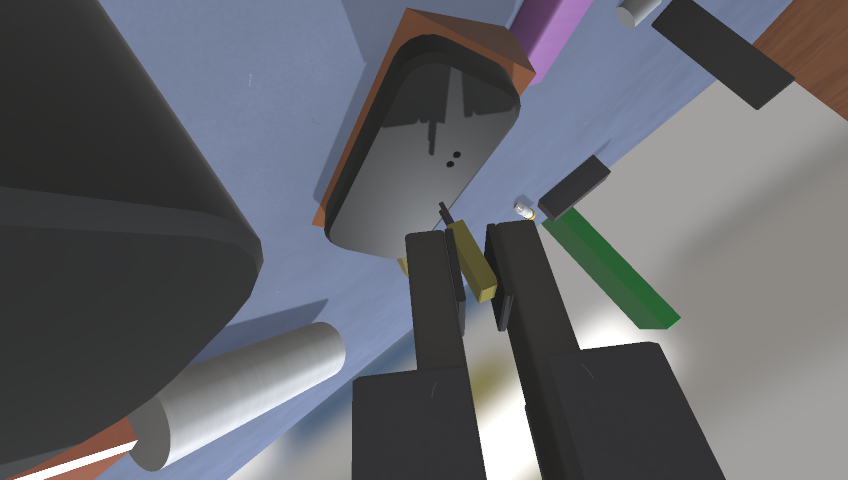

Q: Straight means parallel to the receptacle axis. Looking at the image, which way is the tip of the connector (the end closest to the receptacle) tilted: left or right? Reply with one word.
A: left

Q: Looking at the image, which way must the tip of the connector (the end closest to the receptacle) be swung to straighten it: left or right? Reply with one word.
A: right

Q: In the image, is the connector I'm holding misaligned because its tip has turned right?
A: No

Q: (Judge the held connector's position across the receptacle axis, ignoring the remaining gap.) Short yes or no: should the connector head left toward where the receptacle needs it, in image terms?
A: No

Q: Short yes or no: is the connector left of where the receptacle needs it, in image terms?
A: Yes

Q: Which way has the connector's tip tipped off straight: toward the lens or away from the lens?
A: Toward the lens, by 10°.

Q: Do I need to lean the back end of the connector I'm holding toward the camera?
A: Yes.

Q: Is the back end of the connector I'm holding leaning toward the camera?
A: No.

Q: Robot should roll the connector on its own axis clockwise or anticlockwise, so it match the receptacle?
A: clockwise

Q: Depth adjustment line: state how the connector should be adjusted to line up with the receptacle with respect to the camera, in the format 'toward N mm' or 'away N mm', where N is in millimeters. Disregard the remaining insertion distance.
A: toward 8.0 mm

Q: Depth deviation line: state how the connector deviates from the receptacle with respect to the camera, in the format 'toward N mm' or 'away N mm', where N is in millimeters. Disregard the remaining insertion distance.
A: away 8.0 mm

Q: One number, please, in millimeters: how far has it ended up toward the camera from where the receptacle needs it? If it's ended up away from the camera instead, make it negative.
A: -8.0 mm
